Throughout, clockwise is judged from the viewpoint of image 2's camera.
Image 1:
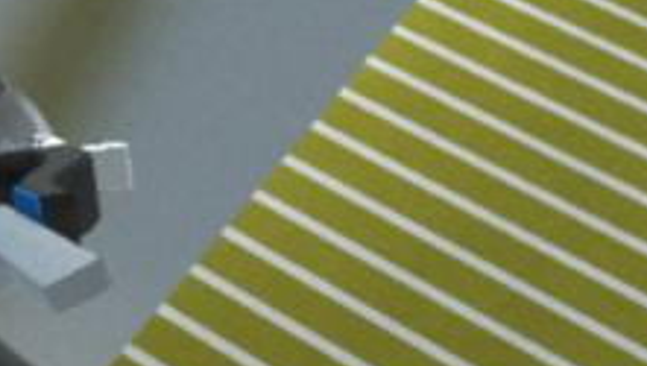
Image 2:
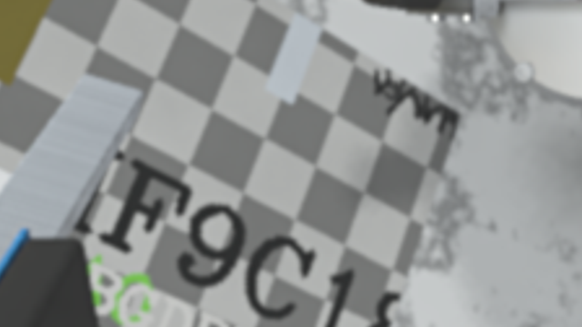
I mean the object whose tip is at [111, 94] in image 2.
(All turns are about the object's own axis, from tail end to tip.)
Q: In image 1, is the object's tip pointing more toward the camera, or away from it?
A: Toward
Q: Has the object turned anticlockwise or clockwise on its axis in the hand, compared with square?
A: Clockwise
